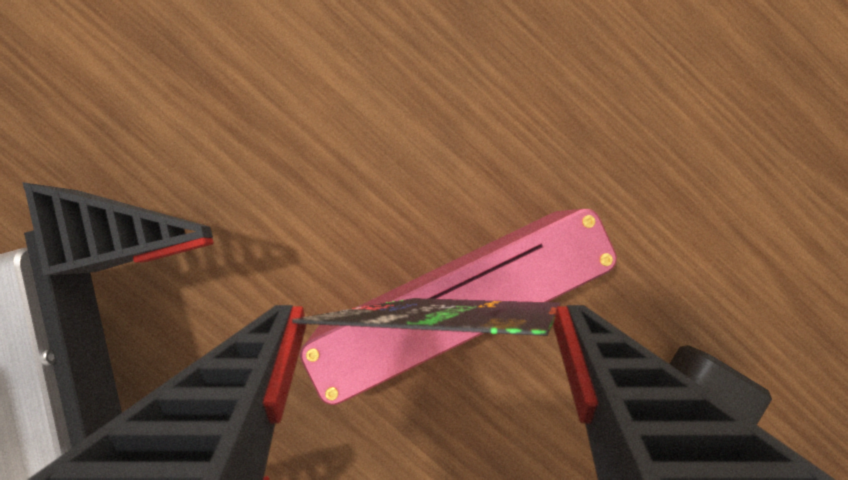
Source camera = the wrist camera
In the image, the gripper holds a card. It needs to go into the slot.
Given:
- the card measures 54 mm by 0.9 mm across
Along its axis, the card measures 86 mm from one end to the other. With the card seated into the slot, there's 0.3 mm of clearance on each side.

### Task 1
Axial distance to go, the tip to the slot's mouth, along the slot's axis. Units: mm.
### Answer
Hard to tell when looking along the axis: about 14 to 35 mm. A look from the side would help.
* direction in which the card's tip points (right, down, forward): [0.28, 0.06, 0.96]

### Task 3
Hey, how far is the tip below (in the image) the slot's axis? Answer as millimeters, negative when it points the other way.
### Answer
7.8
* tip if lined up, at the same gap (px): [489, 280]

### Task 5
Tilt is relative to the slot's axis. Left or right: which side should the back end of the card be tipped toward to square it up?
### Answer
Right
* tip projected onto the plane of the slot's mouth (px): [476, 294]

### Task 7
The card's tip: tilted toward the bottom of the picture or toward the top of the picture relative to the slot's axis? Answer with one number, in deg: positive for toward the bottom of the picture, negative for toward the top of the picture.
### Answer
5

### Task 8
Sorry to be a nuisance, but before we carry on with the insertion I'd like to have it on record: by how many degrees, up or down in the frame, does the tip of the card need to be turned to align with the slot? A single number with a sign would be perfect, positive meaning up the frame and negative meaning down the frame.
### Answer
+5°
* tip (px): [483, 301]
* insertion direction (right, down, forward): [-0.06, -0.03, 1.00]
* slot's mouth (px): [481, 275]
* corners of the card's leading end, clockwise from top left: [416, 298], [556, 302], [556, 305], [416, 300]
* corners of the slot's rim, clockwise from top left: [420, 302], [539, 244], [541, 248], [422, 305]

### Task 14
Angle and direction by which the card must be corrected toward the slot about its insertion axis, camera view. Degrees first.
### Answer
26° counterclockwise
